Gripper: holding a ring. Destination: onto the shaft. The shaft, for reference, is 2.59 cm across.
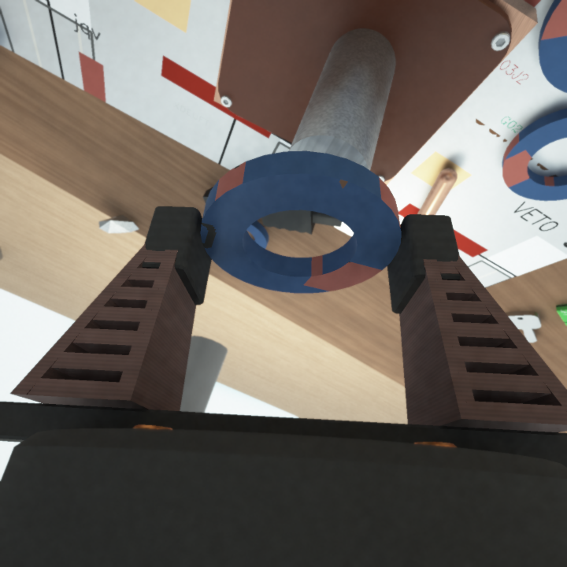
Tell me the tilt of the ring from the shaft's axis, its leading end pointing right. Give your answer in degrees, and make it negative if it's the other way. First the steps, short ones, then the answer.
Leading end at (299, 227)
10 mm back along its center line: (298, 261)
If it were straight, that would be at (288, 260)
The difference has a component of 9.9 px right
At about 4.35 px/mm, that's 9.9 / 4.35 = 2.3 mm
Its tail end leans asin(2.3 / 10) = 13° that way, so its leading end points left
Answer: -13

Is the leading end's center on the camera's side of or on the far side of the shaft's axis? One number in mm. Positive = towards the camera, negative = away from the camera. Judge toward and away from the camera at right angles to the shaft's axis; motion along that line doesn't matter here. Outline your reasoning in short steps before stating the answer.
Leading end at (299, 227), shaft at (325, 172)
Gap along the axis ≈ 30.2 mm
Pushed straight on, it lands at (328, 145)
Its miss has a component of 25.9 px towards the camera
Scale that way ≈ 2.69 px/mm
Offset = 25.9 / 2.69 = 9.6 mm
Answer: 9.6

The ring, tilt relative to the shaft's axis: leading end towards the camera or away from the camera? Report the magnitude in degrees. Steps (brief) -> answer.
Leading end at (299, 227)
10 mm back along its center line: (298, 261)
If it were straight, that would be at (288, 260)
The difference has a component of 1.1 px towards the camera
At about 2.26 px/mm, that's 1.1 / 2.26 = 0.5 mm
Its tail end leans asin(0.5 / 10) = 3° that way, so its leading end points away from the camera
Answer: 3° away

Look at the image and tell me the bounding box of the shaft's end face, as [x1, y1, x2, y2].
[285, 135, 368, 202]

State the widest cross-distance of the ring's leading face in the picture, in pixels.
193

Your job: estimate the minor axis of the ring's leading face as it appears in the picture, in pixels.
125

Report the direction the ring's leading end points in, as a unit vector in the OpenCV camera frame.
[0.06, -0.87, 0.49]

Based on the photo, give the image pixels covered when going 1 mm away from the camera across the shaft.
2.5
